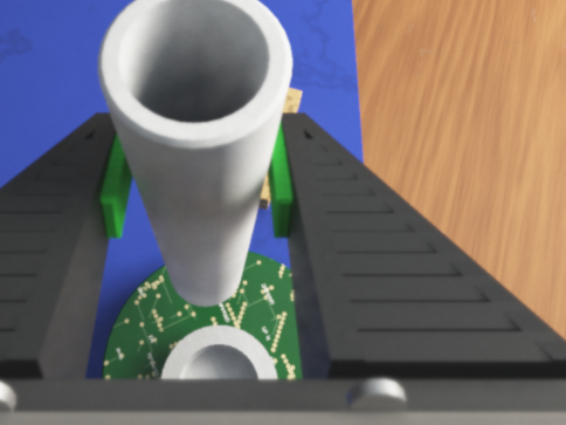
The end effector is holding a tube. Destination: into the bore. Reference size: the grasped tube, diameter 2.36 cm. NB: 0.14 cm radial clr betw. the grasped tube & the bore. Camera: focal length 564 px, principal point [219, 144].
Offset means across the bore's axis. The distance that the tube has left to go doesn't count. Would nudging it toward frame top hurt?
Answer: Yes

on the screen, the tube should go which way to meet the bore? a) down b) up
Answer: a

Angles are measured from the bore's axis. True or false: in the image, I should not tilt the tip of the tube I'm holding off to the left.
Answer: True

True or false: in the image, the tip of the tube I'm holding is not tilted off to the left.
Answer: False

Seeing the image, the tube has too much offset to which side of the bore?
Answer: The left

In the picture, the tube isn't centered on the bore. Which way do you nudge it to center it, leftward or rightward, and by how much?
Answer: Rightward, 4.0 mm

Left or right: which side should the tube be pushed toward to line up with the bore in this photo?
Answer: right
